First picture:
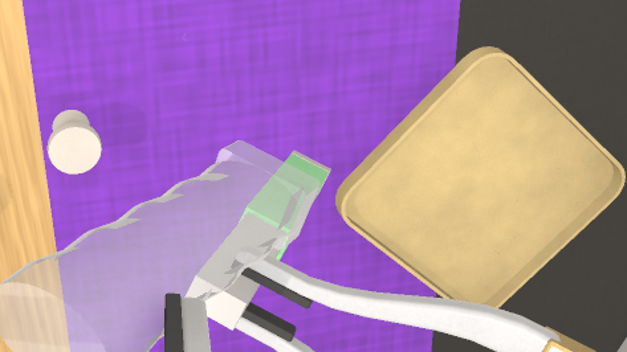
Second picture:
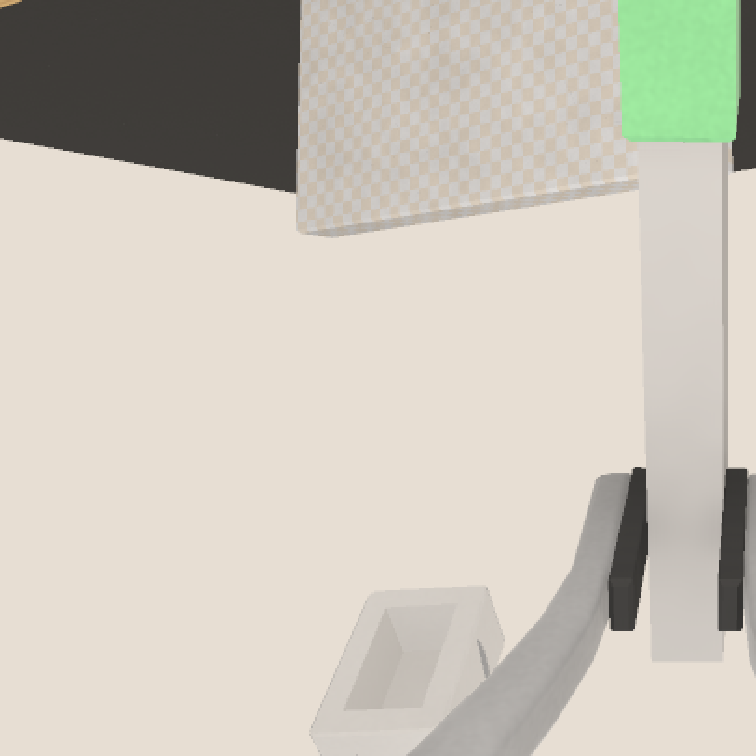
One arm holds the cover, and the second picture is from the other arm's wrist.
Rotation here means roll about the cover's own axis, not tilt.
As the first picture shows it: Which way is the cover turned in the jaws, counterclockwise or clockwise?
Clockwise
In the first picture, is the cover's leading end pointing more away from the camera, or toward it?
Away
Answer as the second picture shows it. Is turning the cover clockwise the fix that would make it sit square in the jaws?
Yes
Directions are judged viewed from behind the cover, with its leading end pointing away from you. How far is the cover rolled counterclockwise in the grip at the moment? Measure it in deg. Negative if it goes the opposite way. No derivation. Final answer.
-17.1
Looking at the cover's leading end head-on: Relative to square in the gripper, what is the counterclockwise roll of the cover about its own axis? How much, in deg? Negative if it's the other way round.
17.1
